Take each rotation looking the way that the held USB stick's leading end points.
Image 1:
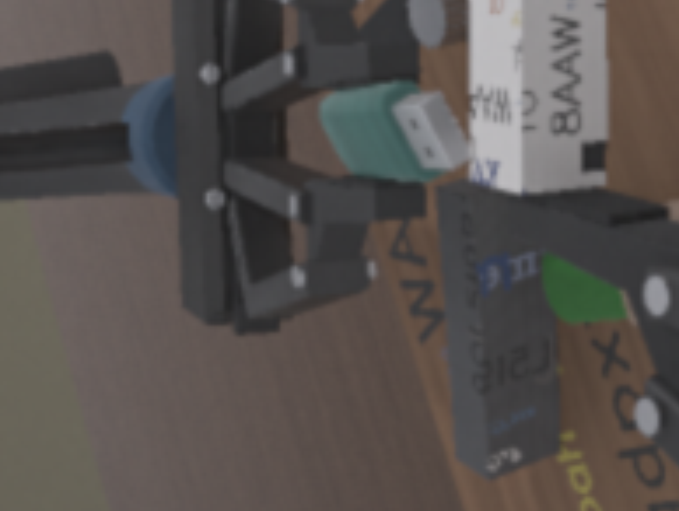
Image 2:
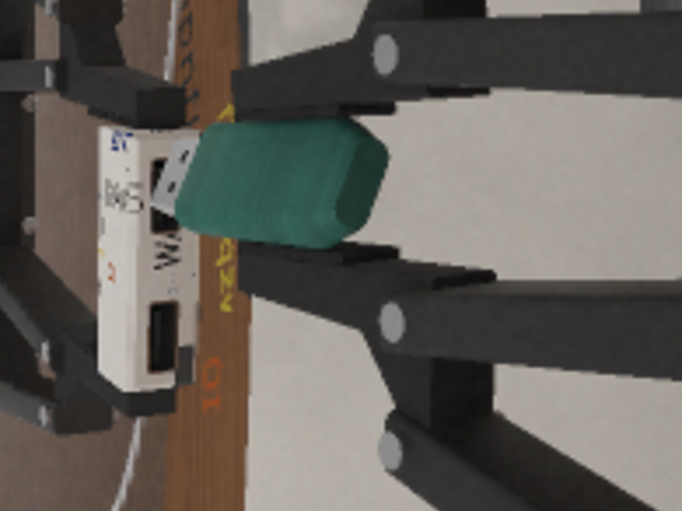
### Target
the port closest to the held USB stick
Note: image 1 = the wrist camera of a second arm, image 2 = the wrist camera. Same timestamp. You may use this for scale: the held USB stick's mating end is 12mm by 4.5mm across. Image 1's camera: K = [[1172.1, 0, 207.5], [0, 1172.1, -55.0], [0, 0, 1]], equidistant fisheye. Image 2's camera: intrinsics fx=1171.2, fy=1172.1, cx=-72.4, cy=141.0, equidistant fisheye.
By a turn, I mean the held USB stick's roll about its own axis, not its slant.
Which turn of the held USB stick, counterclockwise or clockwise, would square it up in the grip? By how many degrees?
27 deg counterclockwise
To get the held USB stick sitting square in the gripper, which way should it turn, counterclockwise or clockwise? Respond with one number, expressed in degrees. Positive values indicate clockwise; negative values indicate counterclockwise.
-27
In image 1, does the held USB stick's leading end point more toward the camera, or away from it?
Toward
